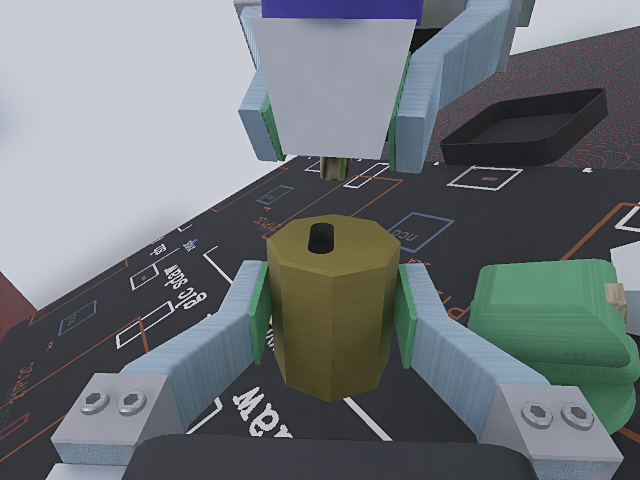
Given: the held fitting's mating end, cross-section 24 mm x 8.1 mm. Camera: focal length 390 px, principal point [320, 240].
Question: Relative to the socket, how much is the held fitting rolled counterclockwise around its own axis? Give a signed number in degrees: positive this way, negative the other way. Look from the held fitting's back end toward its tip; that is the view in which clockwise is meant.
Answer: -7
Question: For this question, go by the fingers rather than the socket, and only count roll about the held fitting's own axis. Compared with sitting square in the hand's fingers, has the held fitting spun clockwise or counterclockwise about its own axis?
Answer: counterclockwise
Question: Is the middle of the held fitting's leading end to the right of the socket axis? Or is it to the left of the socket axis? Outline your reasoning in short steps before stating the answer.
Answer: Tip at [336, 169], socket at [321, 237]
Gap along the axis ≈ 23.2 mm
Pushed straight in, it lands at [335, 236]
Its miss has a component of 13.8 px right
Scale that way ≈ 2.94 px/mm
Offset = 13.8 / 2.94 = 4.7 mm
Answer: right
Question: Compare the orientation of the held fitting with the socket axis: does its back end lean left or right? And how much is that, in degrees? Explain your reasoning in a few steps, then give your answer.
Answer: Tip at [336, 169]
30 mm back along its center line: [340, 65]
If it were straight, that would be at [338, 65]
The difference has a component of 1.8 px right
At about 3.58 px/mm, that's 1.8 / 3.58 = 0.5 mm
Its back end leans asin(0.5 / 30) = 1° that way, so its tip points left
Answer: 1° right
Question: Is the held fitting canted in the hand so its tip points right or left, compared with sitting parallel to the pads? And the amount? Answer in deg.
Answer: 1° left
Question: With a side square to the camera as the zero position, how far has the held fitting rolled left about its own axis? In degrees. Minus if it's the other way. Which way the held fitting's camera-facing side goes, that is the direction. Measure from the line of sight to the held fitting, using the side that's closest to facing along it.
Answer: 6
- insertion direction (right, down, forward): [0.00, 0.90, 0.44]
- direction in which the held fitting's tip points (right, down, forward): [-0.02, 0.90, 0.44]
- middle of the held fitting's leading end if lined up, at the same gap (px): [321, 170]
